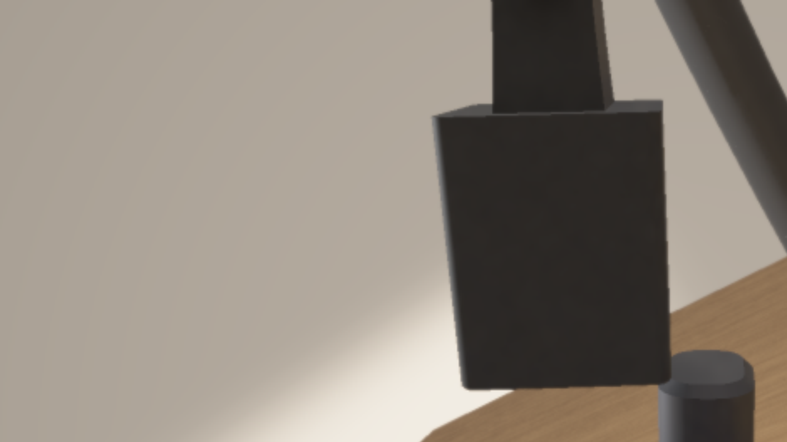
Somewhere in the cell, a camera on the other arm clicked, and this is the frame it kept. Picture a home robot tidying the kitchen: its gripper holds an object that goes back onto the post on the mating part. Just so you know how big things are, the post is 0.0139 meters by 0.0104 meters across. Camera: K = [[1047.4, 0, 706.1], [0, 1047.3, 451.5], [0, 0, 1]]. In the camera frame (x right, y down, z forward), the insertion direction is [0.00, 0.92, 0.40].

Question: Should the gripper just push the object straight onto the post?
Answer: No. Tilt the object's rear end 2 degrees nearer to the camera, pivoting on its leading end. Twist it 3 degrees clockwise, as seen from its rear end. Move the object 1.38 cm to the right and 0.37 cm further from the camera. Then push it straight on.
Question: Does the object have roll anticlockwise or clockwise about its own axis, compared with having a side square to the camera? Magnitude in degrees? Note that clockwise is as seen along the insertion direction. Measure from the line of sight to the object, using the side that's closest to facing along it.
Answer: Clockwise, 6 degrees
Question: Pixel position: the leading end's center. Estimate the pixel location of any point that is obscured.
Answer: (575, 355)
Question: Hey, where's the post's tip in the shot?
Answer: (706, 366)
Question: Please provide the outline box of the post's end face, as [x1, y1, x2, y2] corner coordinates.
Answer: [668, 350, 744, 384]
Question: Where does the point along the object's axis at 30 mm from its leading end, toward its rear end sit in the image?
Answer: (553, 42)
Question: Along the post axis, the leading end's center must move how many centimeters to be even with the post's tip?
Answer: 0.28 cm
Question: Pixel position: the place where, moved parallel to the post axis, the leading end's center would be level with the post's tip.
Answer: (577, 380)
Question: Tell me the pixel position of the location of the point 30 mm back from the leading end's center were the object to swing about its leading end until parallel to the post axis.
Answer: (559, 42)
